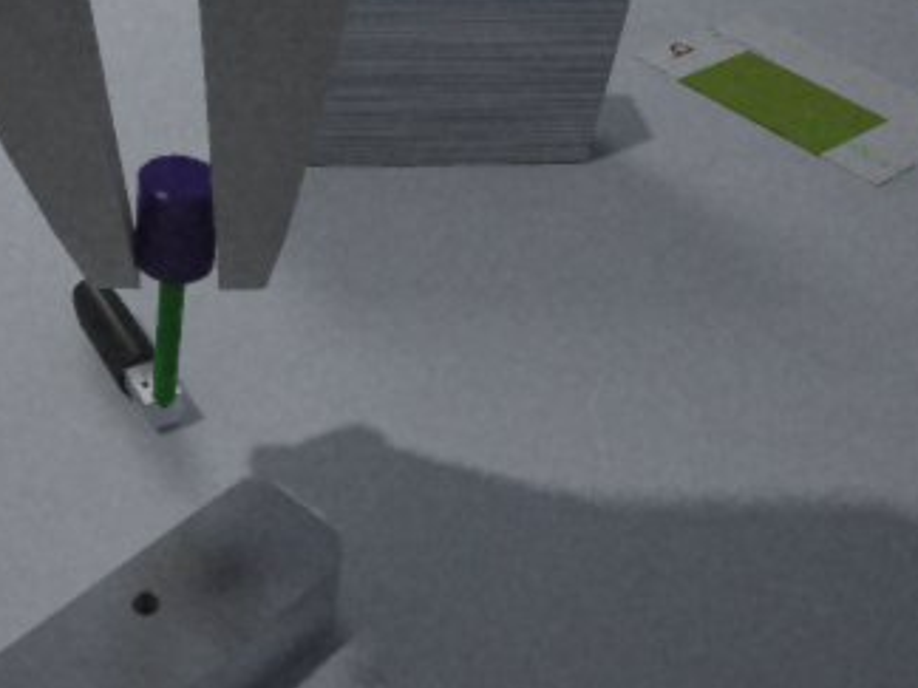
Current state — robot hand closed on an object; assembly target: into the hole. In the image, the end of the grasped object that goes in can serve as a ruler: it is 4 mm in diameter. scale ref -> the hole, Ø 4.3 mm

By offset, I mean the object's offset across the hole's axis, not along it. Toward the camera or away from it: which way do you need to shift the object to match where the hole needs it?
Toward
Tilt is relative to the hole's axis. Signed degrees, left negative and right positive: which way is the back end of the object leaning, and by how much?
+7°
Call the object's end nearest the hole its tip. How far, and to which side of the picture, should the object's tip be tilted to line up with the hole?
7° to the right
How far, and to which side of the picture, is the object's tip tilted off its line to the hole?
7° to the left
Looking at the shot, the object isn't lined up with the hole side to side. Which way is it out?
Right
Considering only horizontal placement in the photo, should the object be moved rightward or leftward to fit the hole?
It should be moved leftward.
